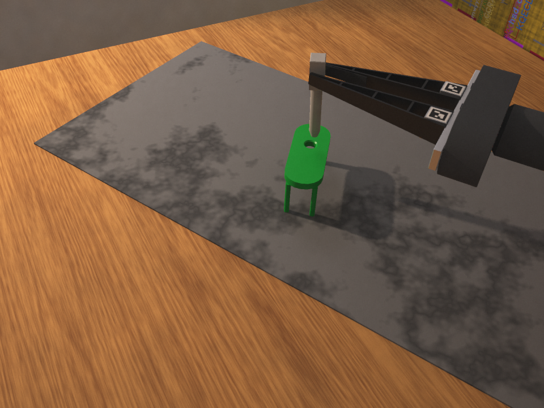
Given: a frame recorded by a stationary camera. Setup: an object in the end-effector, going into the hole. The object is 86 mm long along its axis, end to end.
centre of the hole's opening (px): (310, 144)
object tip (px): (314, 135)
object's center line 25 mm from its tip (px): (315, 114)
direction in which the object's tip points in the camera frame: [0.02, 0.65, 0.76]
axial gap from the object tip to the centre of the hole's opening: 12 mm
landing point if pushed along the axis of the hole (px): (313, 145)
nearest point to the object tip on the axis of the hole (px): (311, 134)
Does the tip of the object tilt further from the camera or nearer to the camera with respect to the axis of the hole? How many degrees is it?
5° further
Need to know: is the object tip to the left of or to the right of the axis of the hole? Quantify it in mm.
3 mm right
